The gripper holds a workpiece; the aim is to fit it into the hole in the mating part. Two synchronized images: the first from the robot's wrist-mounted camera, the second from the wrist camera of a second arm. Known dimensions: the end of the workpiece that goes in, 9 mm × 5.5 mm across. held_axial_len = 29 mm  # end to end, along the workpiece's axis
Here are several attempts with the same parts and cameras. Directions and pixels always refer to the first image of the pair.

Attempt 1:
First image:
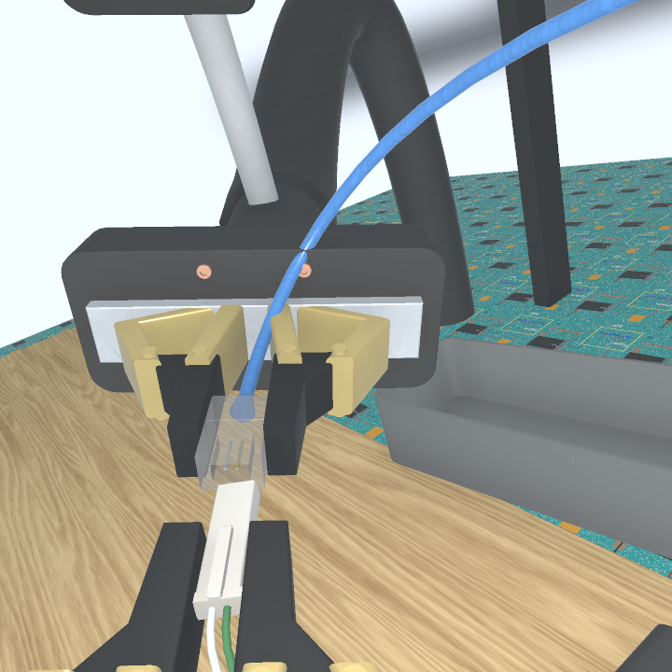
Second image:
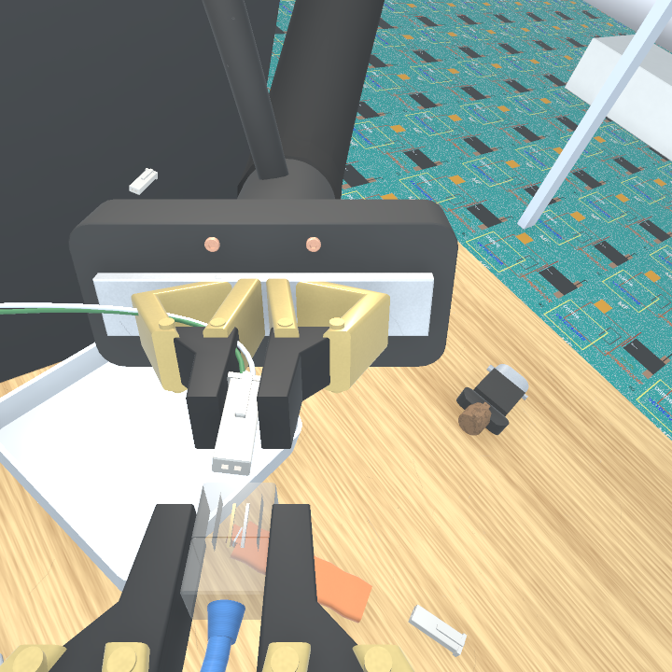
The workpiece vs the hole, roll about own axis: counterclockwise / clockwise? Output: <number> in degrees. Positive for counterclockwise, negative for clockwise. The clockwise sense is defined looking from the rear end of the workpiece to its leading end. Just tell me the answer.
10.5

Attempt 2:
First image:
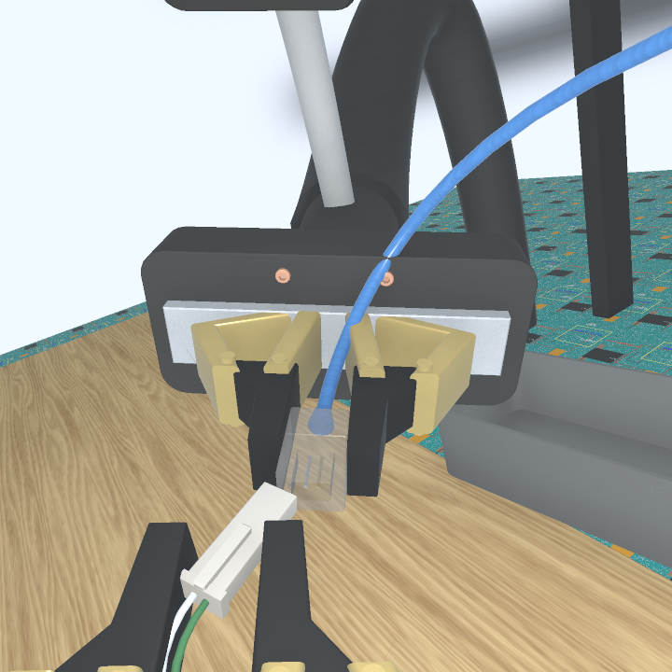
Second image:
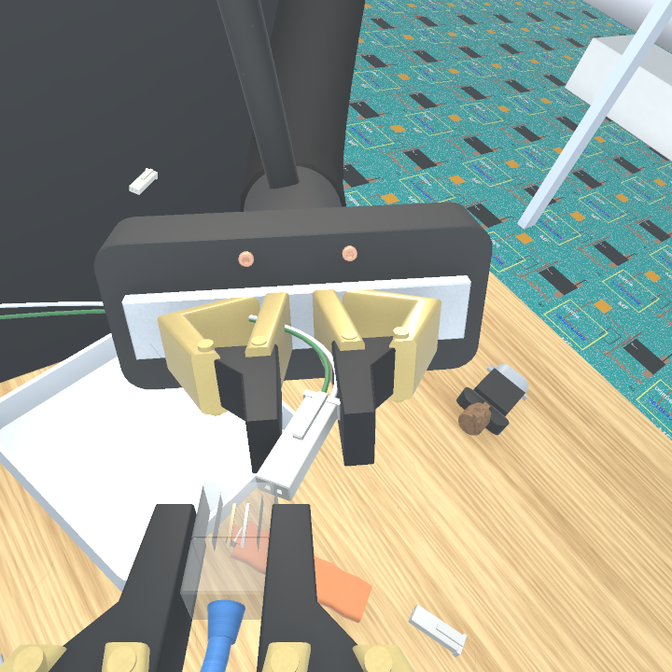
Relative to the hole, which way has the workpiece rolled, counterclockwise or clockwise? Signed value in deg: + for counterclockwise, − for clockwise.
-2.2
